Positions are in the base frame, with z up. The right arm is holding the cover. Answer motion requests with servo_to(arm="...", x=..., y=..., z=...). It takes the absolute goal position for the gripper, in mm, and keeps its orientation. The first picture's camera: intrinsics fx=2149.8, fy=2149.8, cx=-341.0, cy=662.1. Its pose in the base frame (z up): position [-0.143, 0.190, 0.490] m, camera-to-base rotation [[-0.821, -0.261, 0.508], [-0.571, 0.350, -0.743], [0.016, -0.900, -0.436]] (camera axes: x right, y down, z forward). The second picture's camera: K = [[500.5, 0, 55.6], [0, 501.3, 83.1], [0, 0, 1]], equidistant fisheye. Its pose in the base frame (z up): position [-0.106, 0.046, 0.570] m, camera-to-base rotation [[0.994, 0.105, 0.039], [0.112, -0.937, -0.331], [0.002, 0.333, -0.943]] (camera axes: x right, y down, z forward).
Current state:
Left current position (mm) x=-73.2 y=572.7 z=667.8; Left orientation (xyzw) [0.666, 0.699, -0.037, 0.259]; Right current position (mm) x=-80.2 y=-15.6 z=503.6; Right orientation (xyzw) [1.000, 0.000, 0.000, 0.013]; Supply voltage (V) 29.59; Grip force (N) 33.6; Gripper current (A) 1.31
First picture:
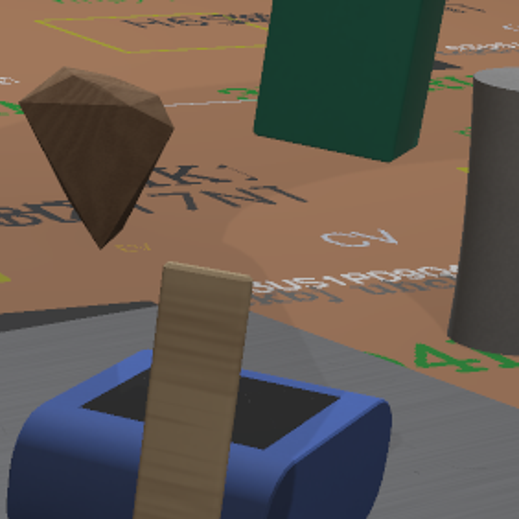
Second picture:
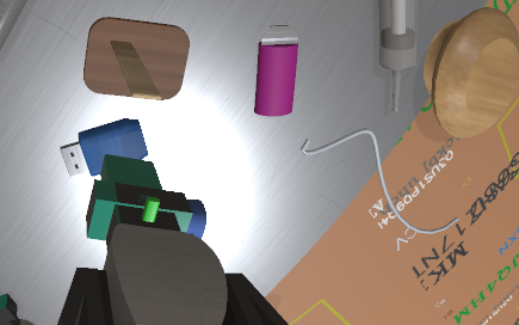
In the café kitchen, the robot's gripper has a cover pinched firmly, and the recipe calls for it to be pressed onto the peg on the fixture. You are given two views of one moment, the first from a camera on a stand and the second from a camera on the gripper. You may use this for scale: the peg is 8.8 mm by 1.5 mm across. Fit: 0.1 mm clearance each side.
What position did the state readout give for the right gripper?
x=-80.2 y=-15.6 z=503.6

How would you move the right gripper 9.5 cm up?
servo_to(arm="right", x=-80.2, y=-15.6, z=598.6)

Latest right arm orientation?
[1.000, 0.000, 0.000, 0.013]
